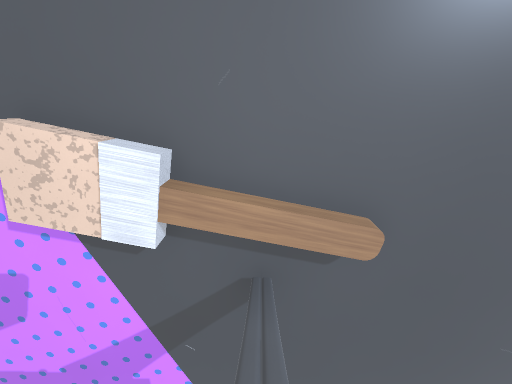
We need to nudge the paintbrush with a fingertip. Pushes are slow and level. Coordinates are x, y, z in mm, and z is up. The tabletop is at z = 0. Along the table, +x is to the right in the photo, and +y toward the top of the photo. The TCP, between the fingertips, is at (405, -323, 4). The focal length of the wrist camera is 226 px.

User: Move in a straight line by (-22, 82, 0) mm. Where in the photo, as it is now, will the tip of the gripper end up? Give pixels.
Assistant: (213, 137)

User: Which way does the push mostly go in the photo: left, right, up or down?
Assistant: up

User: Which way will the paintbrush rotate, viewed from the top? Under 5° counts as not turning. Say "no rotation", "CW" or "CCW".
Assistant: CCW
